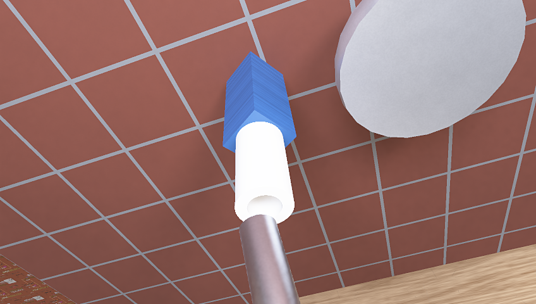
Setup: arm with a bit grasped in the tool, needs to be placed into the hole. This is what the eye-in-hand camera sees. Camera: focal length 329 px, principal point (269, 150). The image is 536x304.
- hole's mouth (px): (264, 207)
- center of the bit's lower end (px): (257, 224)
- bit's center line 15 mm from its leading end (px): (267, 266)
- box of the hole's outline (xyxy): [246, 195, 282, 218]
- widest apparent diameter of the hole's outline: 36 px
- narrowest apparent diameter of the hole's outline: 24 px
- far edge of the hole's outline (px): (265, 218)
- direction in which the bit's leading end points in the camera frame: [-0.22, -0.61, 0.76]
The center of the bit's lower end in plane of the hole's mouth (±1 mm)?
no
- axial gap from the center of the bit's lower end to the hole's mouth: 11 mm
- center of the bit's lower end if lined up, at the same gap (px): (266, 233)
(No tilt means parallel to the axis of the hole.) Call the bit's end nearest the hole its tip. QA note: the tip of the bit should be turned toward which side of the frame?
Right
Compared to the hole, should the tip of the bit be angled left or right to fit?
Right.
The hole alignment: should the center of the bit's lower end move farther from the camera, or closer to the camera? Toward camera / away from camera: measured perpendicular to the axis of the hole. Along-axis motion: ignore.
farther
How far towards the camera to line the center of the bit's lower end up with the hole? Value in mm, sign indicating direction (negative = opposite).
-5
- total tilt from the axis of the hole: 9°
